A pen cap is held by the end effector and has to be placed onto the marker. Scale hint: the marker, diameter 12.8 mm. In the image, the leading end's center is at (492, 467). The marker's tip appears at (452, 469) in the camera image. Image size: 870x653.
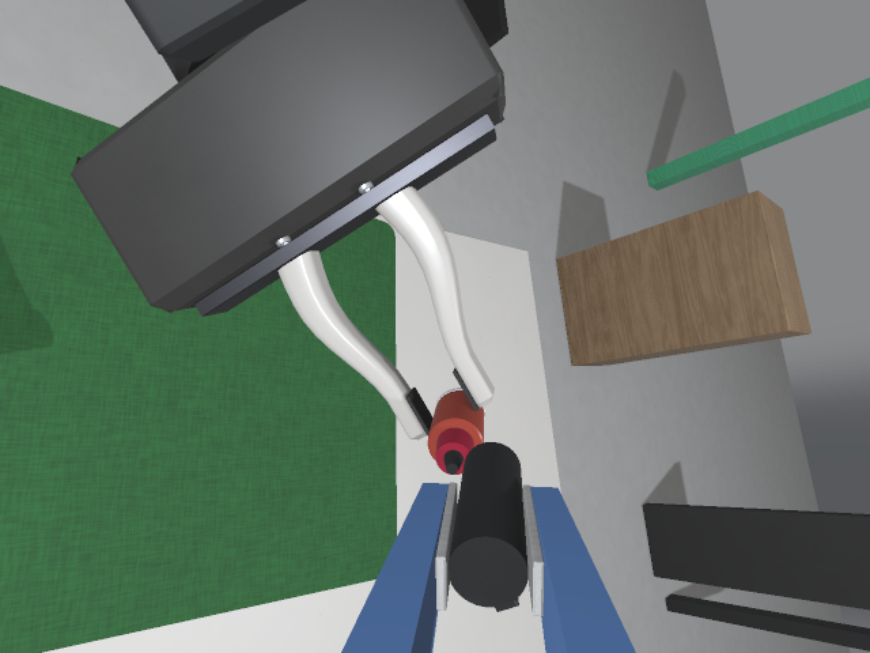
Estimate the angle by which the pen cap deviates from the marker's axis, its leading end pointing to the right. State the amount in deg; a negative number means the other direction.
+2
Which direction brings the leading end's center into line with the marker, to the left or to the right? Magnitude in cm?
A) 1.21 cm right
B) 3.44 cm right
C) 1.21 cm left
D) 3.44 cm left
C
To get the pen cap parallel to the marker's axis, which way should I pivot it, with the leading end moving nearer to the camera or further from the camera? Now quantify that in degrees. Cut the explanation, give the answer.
Nearer, 2°
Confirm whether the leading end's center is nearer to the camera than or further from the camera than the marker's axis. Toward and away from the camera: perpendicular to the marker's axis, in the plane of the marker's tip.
Nearer
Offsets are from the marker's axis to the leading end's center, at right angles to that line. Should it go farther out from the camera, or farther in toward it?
Farther out from the camera, 2.4 mm.
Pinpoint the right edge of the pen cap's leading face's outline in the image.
(520, 470)
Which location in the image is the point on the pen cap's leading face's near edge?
(494, 441)
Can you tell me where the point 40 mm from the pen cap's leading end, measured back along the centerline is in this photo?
(488, 552)
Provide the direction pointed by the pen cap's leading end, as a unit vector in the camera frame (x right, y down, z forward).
[0.13, -0.21, 0.97]
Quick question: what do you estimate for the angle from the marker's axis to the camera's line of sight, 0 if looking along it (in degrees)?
30°
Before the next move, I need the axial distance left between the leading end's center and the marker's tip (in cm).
0.14 cm
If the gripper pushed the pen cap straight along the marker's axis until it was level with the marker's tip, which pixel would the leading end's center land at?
(492, 465)
